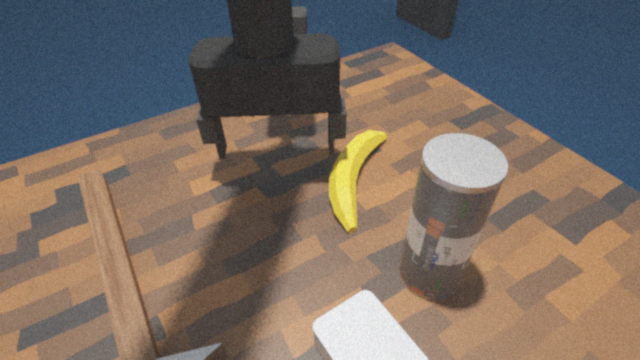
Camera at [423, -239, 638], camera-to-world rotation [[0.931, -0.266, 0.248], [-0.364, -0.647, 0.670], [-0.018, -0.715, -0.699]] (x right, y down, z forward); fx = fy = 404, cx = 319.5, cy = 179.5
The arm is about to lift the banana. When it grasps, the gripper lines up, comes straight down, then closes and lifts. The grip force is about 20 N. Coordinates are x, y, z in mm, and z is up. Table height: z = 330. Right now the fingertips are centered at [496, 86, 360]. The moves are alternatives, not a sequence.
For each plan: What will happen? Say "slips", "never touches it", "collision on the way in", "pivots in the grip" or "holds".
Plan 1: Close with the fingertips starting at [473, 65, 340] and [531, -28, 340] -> slips
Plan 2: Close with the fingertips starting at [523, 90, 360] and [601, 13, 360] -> never touches it
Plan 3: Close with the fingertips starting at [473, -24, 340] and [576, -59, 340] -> collision on the way in
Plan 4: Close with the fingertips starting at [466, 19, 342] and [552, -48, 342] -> never touches it
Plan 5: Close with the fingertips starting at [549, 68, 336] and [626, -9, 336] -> holds
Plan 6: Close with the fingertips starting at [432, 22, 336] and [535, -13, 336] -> collision on the way in
